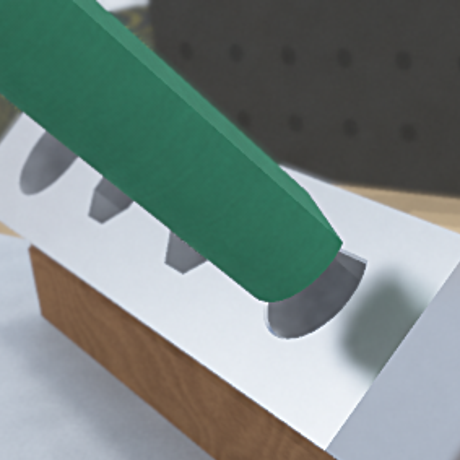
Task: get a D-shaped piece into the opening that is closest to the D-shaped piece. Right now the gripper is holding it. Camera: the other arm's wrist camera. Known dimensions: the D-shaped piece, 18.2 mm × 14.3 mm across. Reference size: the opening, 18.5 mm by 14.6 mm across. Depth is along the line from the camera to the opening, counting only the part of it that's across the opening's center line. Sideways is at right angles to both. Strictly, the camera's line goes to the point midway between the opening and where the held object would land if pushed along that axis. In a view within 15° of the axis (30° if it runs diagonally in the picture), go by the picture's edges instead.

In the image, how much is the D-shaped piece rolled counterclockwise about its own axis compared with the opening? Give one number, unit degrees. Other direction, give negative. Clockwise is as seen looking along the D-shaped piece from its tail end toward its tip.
-17

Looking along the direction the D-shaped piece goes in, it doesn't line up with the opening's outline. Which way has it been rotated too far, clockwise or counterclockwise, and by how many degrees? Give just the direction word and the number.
clockwise 17

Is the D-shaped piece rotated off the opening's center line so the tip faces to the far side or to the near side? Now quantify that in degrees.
0 degrees

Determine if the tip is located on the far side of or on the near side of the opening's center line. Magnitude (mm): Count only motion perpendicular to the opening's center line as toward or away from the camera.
Near side, 5.8 mm
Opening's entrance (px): (314, 280)
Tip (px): (297, 244)
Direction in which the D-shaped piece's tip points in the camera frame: [0.63, 0.49, 0.61]
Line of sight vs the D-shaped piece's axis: 58 degrees
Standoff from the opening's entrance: 9.6 mm
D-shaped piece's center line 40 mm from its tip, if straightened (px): (69, 48)
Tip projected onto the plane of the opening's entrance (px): (342, 282)
